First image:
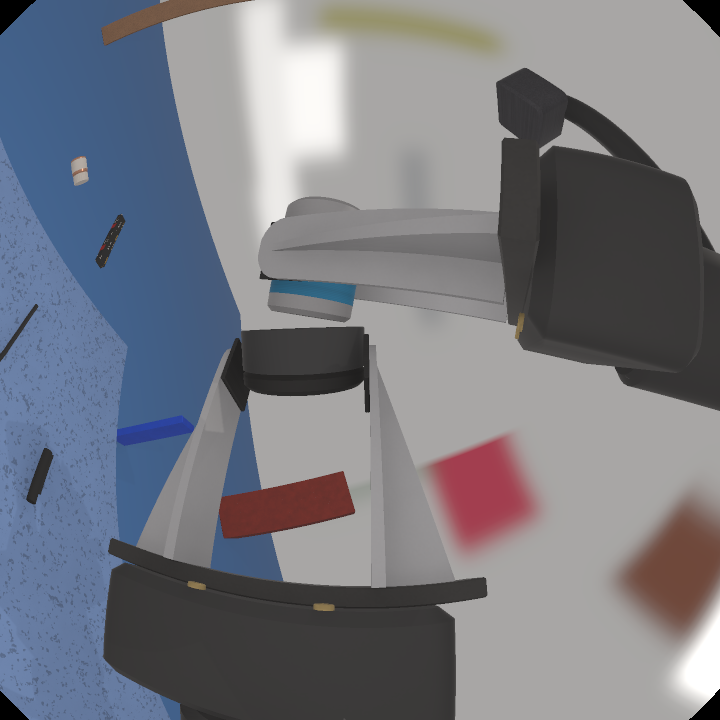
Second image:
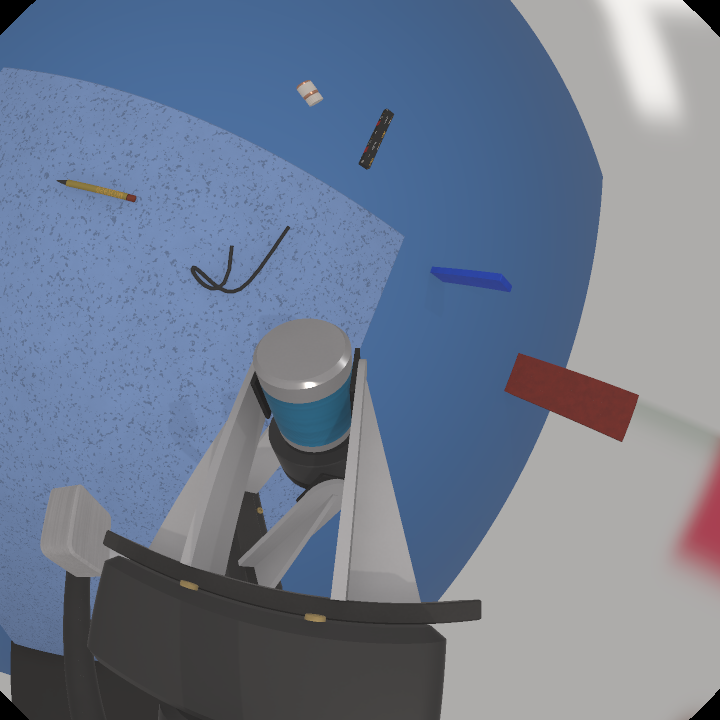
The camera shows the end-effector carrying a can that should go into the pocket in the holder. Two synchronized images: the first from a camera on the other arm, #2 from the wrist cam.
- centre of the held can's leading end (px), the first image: (308, 316)
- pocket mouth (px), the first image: (302, 328)
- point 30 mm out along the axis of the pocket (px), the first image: (301, 259)
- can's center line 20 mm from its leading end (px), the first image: (316, 270)
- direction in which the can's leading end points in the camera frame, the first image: [-0.17, 0.98, 0.11]
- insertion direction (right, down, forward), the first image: [0.02, 0.99, 0.12]
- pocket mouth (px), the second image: (320, 422)
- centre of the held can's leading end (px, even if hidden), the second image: (316, 420)
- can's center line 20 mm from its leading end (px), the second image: (310, 393)
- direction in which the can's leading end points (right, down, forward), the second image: [0.02, 0.69, 0.72]
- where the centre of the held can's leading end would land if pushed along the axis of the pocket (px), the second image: (318, 427)
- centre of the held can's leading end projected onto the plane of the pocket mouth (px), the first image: (308, 327)
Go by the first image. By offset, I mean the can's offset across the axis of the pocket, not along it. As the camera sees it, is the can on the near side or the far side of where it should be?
the near side
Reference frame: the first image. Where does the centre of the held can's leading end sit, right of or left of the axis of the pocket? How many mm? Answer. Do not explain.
2.5 mm right
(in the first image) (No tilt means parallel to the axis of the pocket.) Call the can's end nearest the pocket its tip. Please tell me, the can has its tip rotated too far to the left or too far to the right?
Too far to the left.
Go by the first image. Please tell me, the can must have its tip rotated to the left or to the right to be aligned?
To the right.
